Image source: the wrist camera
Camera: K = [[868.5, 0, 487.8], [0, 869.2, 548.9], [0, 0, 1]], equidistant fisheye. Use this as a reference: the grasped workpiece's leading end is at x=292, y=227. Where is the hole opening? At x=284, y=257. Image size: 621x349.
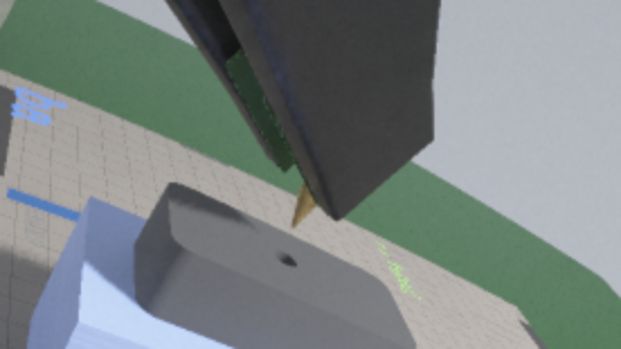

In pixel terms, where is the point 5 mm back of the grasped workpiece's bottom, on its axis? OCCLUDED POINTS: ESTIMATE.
x=305, y=204
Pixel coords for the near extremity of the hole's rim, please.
x=281, y=262
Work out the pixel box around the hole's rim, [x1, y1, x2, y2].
[271, 249, 297, 267]
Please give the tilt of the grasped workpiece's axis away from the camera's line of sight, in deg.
76 degrees
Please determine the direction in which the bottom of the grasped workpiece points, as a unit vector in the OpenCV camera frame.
[-0.54, 0.73, 0.42]
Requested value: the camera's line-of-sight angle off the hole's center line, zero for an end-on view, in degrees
71 degrees
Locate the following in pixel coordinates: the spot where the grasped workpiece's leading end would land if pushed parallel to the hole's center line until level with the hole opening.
x=279, y=247
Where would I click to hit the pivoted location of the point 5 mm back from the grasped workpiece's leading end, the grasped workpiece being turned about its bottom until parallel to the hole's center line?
x=307, y=205
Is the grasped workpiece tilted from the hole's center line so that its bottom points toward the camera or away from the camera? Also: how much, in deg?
Toward, 3 degrees
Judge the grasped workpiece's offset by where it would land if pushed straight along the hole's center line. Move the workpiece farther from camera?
No
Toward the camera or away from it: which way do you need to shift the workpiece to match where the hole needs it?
Toward
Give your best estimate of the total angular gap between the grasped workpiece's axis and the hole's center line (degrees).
6 degrees
